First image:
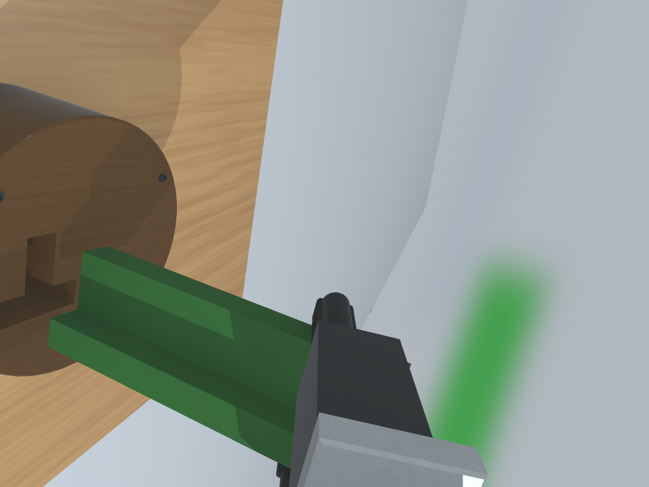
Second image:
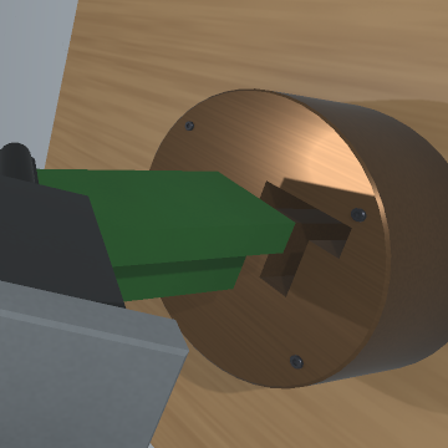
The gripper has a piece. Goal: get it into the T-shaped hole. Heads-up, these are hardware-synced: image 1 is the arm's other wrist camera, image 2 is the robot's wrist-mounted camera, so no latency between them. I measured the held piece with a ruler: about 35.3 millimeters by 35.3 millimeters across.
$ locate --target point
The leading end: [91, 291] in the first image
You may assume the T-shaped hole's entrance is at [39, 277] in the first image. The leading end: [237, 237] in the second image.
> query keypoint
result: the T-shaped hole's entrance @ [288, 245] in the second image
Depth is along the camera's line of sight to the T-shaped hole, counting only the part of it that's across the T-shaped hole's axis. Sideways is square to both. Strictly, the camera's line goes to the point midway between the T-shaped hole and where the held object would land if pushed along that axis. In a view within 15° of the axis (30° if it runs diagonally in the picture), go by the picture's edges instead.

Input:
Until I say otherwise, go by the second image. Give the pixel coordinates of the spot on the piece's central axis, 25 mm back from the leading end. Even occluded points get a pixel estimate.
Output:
[185, 240]

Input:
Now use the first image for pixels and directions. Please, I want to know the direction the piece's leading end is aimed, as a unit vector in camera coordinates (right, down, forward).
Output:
[-0.90, -0.29, 0.32]

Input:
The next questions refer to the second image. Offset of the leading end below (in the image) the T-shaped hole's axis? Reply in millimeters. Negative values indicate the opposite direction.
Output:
-3

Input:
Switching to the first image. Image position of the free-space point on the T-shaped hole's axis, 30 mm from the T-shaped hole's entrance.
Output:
[96, 305]

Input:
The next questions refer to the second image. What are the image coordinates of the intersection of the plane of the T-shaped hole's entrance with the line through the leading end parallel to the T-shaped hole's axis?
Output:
[275, 237]

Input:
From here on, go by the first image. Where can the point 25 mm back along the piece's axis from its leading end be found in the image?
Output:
[141, 312]

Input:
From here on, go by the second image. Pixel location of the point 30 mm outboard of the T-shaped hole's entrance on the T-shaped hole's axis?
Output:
[231, 246]

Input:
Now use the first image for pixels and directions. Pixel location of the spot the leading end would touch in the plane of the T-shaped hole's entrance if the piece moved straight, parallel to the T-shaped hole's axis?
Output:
[53, 272]

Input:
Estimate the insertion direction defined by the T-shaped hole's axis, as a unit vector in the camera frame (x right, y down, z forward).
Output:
[-0.89, -0.33, 0.31]

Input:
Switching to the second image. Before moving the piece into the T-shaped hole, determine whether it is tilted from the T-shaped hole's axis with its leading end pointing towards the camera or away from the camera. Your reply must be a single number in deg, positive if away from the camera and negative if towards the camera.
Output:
-1.2

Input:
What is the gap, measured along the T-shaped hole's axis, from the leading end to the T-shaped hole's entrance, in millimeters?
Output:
21 mm

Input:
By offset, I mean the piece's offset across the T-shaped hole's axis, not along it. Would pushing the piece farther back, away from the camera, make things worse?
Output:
Yes

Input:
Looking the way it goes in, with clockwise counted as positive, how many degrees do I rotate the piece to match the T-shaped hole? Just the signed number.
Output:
-2.8

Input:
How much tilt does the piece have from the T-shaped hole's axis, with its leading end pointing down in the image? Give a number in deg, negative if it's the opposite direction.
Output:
-2.0

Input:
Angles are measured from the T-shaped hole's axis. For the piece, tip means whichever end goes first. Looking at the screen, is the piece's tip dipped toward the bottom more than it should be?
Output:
No
